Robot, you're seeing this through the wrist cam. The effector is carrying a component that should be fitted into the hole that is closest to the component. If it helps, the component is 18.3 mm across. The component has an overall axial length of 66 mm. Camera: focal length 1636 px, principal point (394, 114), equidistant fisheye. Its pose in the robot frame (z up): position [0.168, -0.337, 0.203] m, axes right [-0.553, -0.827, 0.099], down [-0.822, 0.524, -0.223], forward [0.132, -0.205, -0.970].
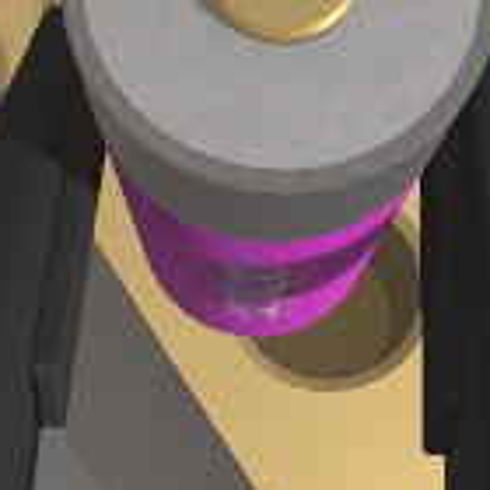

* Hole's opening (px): (328, 285)
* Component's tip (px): (255, 223)
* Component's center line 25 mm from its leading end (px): (262, 162)
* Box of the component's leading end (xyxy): [141, 111, 369, 337]
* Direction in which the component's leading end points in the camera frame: [-0.10, 0.22, 0.97]
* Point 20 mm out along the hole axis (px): (341, 258)
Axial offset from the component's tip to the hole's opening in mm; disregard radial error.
Can't tell exactly from nearly end-on: about 24 to 42 mm. A side view would help.
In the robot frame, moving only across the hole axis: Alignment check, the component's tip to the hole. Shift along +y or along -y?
-y
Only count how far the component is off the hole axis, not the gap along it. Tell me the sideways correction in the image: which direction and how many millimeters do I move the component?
Right, 8.1 mm
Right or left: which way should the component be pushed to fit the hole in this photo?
It should be pushed to the right.
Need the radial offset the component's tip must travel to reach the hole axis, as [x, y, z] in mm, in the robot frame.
[-4.6, -6.7, 0.0]
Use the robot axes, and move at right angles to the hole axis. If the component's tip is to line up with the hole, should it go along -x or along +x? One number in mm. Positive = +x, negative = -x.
-4.6
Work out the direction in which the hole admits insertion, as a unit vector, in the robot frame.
[0.00, 0.00, -1.00]
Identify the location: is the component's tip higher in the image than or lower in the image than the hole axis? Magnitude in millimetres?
0.1 mm higher
